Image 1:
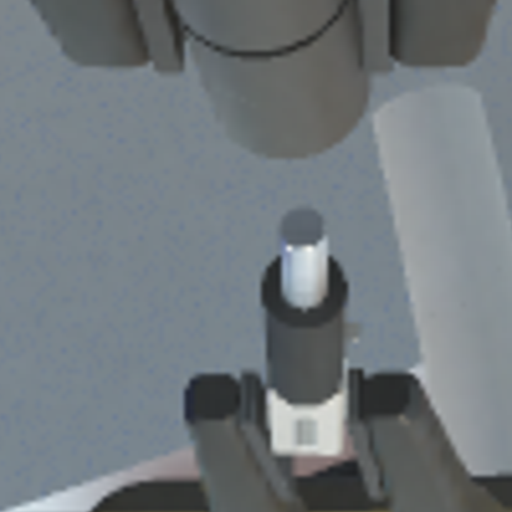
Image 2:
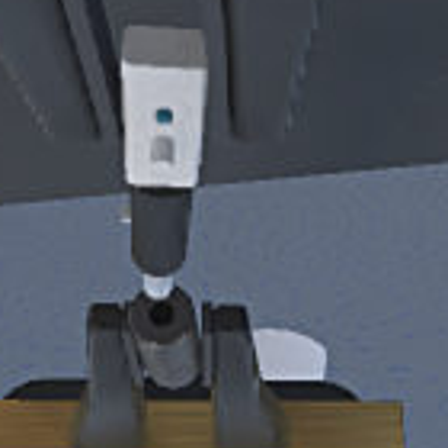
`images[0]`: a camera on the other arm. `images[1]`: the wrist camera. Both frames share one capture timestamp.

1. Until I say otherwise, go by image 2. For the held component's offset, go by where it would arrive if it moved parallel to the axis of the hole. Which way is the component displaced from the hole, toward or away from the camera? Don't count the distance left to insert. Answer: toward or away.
toward
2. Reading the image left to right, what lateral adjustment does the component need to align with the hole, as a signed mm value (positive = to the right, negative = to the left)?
-0.7 mm
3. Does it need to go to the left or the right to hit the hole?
left
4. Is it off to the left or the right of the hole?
right
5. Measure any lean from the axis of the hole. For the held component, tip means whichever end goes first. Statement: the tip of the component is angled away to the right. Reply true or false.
false
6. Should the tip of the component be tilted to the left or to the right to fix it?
The tip should be tilted to the right.
